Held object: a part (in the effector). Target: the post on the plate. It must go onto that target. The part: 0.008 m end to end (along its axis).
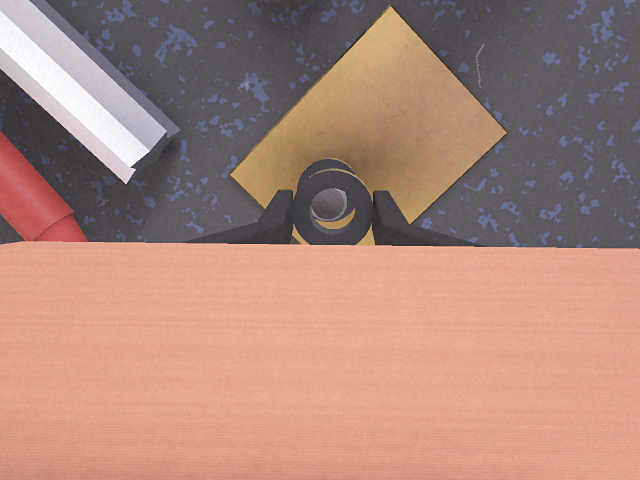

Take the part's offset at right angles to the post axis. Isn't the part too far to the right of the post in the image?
Yes
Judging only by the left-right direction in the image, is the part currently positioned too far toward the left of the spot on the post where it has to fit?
No
